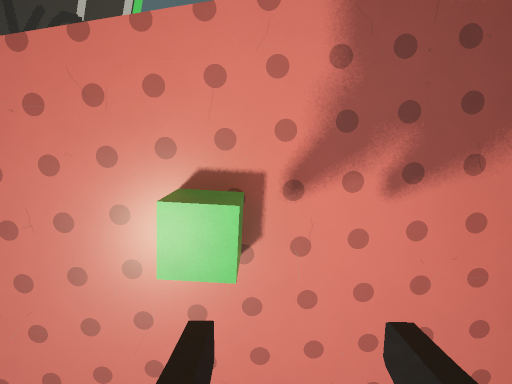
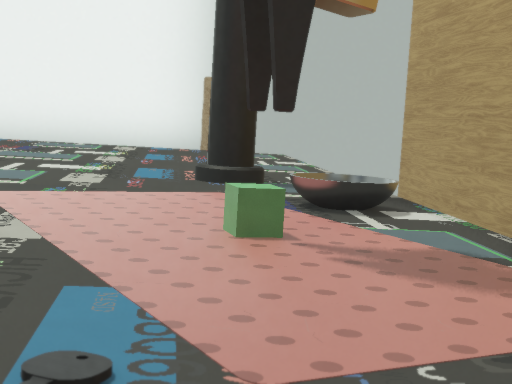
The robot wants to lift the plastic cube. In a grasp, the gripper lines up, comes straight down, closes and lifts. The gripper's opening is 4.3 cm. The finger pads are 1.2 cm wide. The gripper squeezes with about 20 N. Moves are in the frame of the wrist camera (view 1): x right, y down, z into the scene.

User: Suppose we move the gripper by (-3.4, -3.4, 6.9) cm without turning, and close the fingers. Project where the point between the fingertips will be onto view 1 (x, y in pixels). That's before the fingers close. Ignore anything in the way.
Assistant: (208, 198)

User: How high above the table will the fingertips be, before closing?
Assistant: 1.3 cm

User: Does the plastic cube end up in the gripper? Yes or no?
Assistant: Yes

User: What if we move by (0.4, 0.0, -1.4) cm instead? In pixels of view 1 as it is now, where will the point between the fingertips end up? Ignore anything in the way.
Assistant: (328, 370)

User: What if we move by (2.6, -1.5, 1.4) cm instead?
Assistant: (380, 266)

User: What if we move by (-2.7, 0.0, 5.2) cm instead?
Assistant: (217, 279)

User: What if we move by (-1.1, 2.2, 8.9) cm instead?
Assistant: (255, 299)
